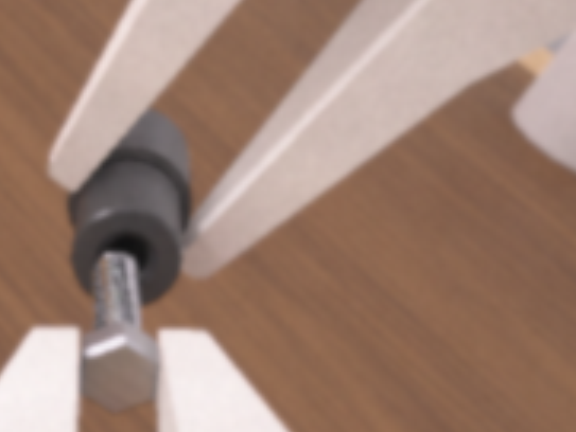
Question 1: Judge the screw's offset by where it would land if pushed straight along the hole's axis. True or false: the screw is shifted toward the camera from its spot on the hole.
False
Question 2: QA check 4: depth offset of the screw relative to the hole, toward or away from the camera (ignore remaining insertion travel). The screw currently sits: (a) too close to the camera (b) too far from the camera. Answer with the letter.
b
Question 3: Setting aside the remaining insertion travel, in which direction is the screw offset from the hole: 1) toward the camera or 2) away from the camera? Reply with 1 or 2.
2
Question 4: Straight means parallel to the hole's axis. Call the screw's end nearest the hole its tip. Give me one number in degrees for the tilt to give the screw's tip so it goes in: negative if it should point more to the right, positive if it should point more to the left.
-2.4°
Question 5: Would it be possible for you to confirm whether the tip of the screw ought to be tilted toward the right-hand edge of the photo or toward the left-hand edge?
It ought to be tilted toward the right-hand edge.
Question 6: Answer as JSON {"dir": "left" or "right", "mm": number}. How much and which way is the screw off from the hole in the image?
{"dir": "left", "mm": 1.1}
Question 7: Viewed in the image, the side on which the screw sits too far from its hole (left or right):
Left
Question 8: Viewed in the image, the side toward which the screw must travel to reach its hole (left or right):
Right
